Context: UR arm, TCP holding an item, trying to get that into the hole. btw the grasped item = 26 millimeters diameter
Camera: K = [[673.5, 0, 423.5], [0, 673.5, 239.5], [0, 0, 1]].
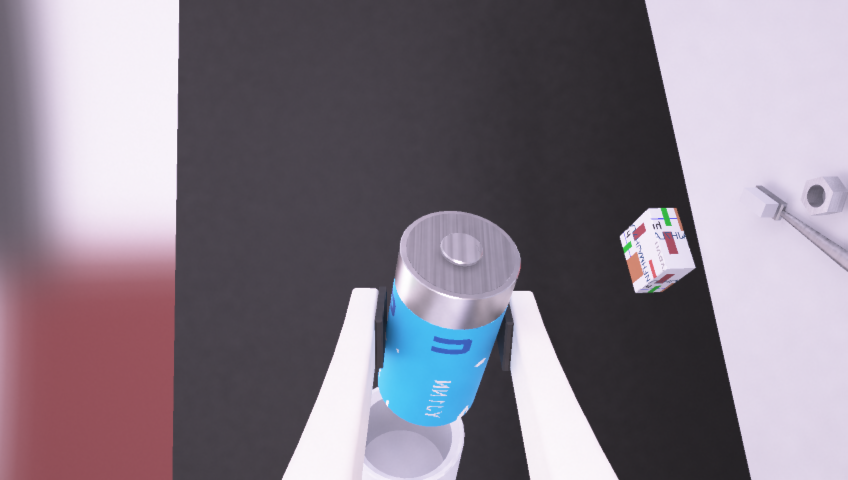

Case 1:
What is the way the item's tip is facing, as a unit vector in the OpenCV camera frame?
[-0.14, 0.70, 0.70]

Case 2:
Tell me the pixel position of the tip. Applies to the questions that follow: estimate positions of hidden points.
(426, 382)

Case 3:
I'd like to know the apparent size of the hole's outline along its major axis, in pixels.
94

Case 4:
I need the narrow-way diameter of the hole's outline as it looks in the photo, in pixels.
84

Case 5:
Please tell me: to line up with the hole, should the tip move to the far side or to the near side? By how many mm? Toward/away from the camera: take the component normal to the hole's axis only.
2.0 mm to the near side

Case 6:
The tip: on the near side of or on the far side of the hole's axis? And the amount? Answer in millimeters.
2.0 mm to the far side

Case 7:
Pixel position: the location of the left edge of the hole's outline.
(359, 424)

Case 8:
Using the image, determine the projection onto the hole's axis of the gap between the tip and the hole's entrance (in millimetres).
21.4

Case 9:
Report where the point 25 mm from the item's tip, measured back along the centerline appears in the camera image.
(442, 324)

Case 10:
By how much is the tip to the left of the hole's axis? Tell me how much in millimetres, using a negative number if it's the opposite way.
-4.1

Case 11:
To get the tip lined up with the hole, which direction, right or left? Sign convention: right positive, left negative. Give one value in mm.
-4.1

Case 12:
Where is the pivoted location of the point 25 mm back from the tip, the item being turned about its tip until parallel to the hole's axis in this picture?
(435, 322)

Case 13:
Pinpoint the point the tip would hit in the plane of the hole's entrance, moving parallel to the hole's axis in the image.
(421, 425)

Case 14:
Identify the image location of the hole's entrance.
(406, 430)

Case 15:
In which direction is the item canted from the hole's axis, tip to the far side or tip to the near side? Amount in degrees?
0.5° to the far side

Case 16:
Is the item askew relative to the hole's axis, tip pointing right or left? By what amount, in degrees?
3.9° left
